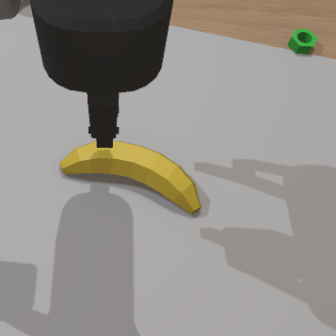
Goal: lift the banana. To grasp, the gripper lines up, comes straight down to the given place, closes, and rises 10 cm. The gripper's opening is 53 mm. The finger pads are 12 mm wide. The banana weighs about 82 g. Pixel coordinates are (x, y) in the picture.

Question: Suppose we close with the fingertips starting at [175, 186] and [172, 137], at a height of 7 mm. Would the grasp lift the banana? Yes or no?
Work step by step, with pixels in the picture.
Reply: Way in: a finger hits the banana at [172, 177].
Answer: No
